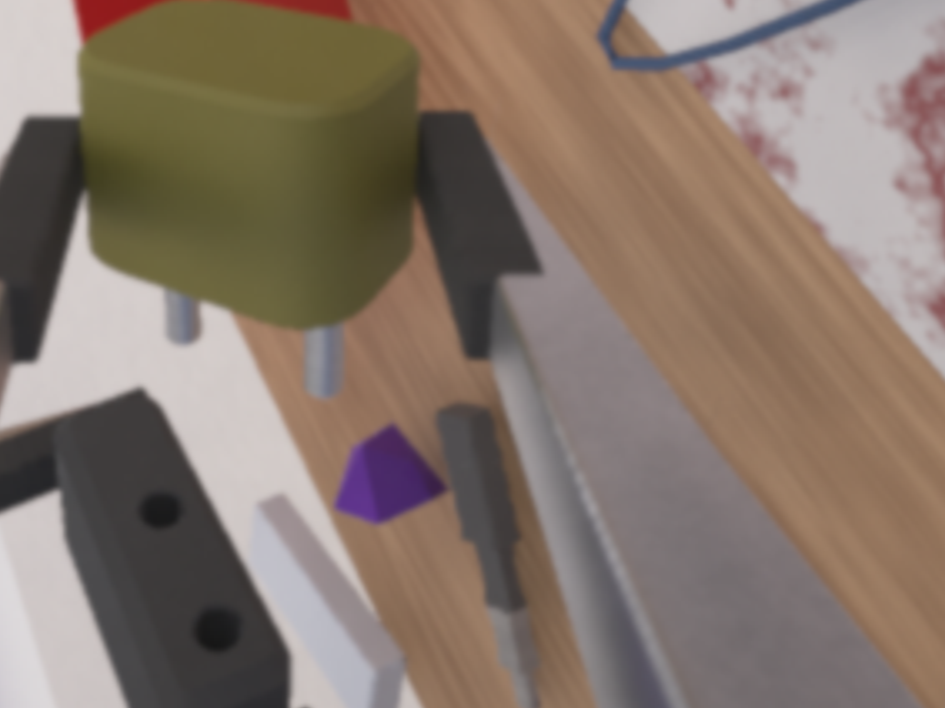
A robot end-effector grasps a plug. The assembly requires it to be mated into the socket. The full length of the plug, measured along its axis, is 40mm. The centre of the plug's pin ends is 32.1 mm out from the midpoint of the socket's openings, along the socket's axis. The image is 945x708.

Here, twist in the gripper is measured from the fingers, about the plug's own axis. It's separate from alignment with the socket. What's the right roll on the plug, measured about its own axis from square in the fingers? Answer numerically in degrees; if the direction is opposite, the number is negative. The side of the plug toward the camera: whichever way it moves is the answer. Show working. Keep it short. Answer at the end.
Across its tip, its midline runs from (169, 332) to (340, 395)
Square in the fingers, that would run from (152, 363) to (350, 361)
So it's rolled about 31° left
=> -31
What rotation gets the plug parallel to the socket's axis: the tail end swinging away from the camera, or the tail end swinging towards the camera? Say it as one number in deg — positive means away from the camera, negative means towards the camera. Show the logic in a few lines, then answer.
If it were straight, the plug would be seen about 47° from end-on
It's seen about 54° from end-on
Its tail end leans 54 - 47 = 7° away from the camera, so its tip points towards the camera
=> -7
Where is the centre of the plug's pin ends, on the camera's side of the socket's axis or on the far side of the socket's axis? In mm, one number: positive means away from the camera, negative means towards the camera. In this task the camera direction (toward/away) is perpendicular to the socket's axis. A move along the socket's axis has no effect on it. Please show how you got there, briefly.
Tip at (251, 362), socket at (188, 565)
Gap along the axis ≈ 32.1 mm
Pushed straight in, it lands at (251, 553)
Its miss has a component of 9.6 px away from the camera
Scale that way ≈ 6.78 px/mm
Offset = 9.6 / 6.78 = 1.4 mm
=> 1.4
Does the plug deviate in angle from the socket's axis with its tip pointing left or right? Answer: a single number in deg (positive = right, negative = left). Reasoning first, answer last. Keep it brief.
Tip at (251, 362)
30 mm back along its center line: (248, 128)
If it were straight, that would be at (250, 144)
The difference has a component of 1.0 px left
At about 9.32 px/mm, that's 1.0 / 9.32 = 0.1 mm
Its tail end leans asin(0.1 / 30) = 0° that way
=> 0
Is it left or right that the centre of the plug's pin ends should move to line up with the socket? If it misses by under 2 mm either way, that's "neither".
left
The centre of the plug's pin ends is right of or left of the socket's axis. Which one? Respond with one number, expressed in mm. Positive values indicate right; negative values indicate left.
8.1
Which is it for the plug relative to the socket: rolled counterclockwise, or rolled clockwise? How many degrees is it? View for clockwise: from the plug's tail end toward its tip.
counterclockwise, 34°
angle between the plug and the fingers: 90°
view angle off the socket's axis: 39°
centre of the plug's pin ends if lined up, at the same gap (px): (181, 373)
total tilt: 7°
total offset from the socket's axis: 8.3 mm
